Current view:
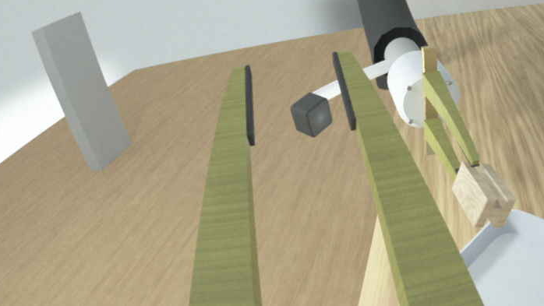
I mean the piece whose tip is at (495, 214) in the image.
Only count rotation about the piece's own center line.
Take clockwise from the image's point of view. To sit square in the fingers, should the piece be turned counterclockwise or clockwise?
Counterclockwise

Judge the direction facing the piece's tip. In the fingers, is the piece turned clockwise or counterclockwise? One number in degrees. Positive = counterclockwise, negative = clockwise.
-18

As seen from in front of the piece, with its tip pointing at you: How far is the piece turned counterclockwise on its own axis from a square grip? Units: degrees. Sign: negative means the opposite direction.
-18
